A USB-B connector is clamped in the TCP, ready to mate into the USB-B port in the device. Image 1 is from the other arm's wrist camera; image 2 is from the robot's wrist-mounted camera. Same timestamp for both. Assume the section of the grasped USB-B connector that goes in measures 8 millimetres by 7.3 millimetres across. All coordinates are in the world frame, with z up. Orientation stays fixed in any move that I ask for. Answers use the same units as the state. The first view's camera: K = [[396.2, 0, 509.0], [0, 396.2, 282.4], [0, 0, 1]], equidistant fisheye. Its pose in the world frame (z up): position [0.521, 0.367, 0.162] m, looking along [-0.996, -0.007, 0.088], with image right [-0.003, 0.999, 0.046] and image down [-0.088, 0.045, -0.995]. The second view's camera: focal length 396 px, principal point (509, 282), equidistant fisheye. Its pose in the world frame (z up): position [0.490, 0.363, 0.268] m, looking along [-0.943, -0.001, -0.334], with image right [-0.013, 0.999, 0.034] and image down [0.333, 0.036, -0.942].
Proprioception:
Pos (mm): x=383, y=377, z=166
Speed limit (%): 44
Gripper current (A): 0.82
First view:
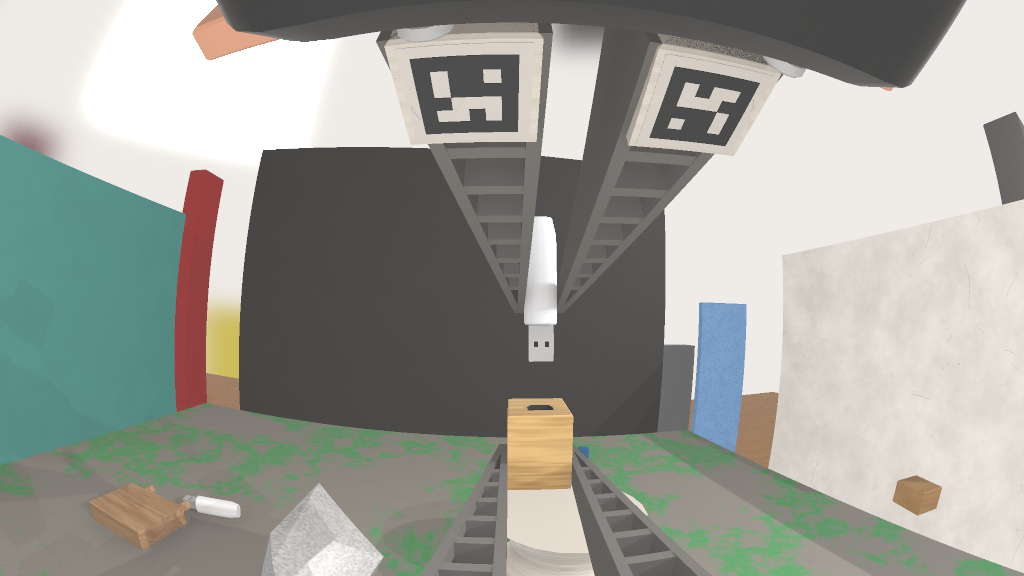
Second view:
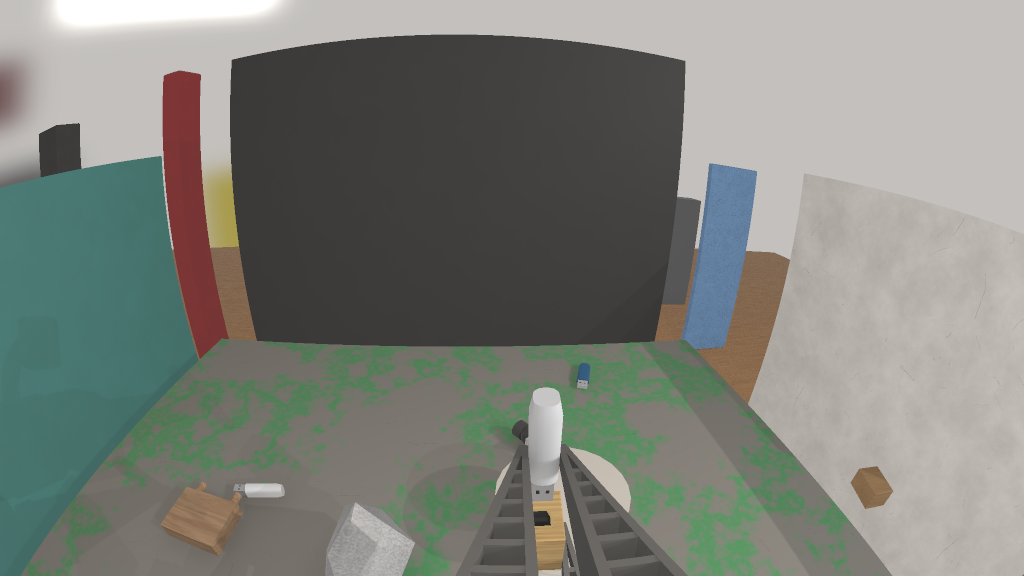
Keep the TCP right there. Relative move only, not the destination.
x=0, y=0, z=0
